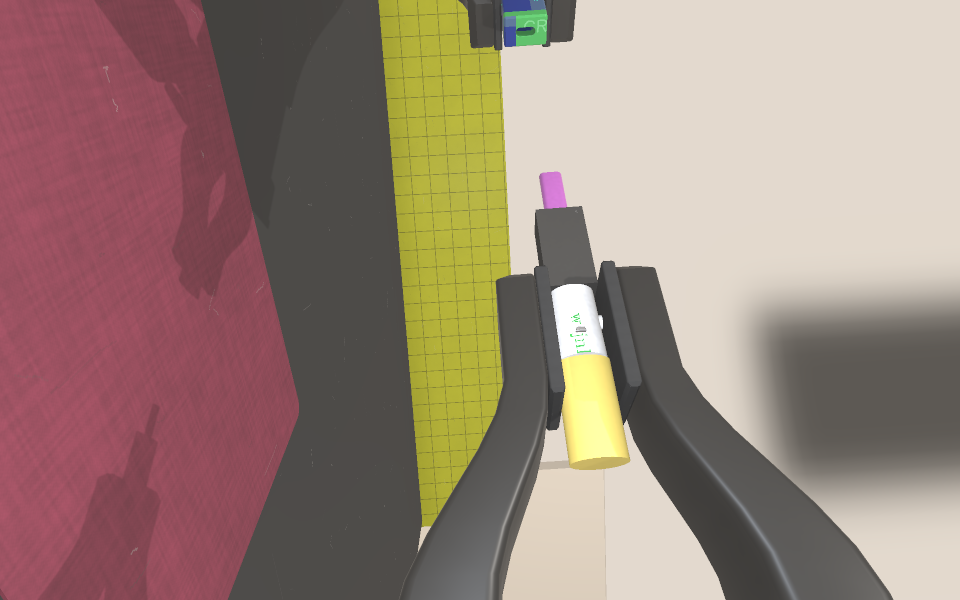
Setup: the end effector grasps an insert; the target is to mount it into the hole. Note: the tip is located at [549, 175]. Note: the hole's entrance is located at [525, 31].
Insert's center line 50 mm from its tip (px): [595, 438]
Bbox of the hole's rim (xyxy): [515, 27, 535, 36]
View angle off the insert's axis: 45 deg
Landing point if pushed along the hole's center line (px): [525, 31]
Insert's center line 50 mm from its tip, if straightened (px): [594, 438]
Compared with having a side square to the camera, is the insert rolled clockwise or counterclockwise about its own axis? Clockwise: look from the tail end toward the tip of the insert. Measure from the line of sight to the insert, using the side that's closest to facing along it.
Clockwise
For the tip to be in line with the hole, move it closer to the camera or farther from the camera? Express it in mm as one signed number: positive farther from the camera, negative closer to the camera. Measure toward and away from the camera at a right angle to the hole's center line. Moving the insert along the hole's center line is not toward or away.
0.0
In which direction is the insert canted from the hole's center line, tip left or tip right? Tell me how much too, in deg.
0 deg
